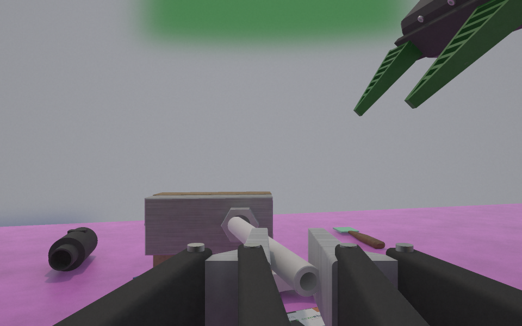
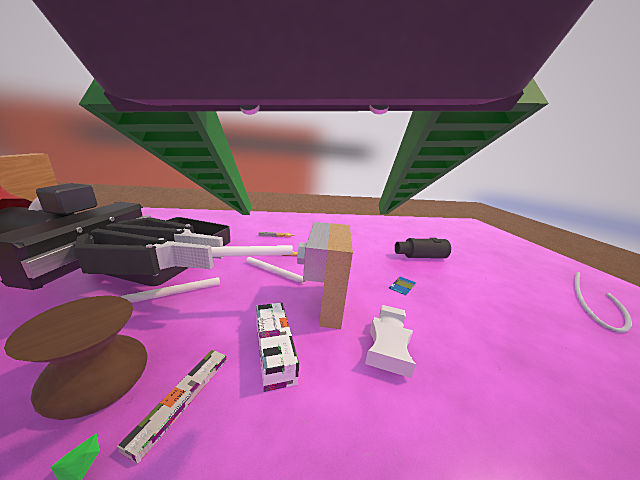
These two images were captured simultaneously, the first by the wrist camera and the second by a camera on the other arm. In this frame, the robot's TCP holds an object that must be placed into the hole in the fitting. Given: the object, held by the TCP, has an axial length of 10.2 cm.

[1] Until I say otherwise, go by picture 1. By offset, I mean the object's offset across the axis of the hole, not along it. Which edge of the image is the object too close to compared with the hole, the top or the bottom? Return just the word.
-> top

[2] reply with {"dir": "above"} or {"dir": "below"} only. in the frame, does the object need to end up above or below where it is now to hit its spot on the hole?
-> {"dir": "below"}

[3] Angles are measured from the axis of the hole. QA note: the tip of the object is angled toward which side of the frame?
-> Left

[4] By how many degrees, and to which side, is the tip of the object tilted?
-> 15° to the left

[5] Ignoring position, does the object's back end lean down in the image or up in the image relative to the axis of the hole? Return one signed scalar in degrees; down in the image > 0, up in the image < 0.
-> +1

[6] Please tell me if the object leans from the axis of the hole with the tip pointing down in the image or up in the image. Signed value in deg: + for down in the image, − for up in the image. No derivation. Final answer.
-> -1

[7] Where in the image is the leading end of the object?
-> [236, 225]

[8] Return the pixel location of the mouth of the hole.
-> [239, 225]

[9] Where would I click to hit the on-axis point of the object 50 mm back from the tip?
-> [260, 244]

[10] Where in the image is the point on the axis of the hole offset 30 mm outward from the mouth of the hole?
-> [238, 234]

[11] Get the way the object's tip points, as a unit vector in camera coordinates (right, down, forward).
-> [-0.29, -0.01, 0.96]

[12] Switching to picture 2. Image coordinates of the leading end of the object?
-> [292, 250]

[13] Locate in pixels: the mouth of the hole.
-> [298, 252]

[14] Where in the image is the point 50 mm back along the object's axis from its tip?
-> [242, 251]

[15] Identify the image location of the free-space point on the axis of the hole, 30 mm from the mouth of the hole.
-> [270, 249]

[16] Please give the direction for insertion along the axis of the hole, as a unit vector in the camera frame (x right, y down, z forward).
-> [0.99, 0.11, -0.05]

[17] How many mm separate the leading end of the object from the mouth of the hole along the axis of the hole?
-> 7 mm

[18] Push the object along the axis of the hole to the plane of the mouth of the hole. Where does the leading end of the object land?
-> [298, 250]

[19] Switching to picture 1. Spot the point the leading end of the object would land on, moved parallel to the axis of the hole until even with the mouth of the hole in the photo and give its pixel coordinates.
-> [236, 223]

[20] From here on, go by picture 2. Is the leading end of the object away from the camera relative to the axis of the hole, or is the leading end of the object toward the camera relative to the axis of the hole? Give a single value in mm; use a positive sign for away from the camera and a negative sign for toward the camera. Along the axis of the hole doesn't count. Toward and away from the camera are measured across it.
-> +1

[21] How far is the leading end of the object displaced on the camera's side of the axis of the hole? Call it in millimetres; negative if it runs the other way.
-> -1
